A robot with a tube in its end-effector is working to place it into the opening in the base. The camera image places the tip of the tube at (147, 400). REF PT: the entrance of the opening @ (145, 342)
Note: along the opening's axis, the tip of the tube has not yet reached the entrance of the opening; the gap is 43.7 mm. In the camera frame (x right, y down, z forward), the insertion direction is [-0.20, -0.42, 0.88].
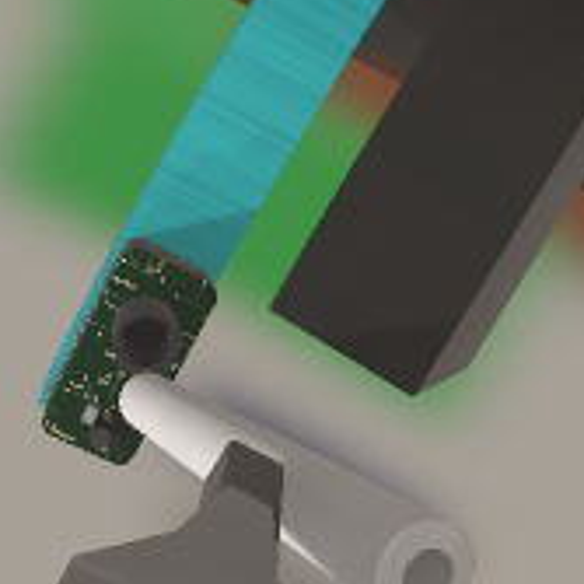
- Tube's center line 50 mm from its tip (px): (233, 454)
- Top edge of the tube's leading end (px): (144, 373)
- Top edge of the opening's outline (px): (144, 317)
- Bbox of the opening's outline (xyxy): [120, 317, 171, 366]
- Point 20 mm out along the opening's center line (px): (147, 363)
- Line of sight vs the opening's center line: 14°
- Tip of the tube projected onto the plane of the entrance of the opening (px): (143, 346)
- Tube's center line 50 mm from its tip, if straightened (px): (155, 504)
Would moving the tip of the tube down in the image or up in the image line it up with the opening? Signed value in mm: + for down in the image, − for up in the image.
-1.1
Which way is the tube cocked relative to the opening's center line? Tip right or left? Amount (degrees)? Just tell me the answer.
Left, 14°
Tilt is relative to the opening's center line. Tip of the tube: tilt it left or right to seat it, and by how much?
Right by 14°
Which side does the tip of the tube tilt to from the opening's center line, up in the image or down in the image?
Down
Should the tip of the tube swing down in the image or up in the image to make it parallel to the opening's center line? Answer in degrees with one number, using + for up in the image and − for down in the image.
7
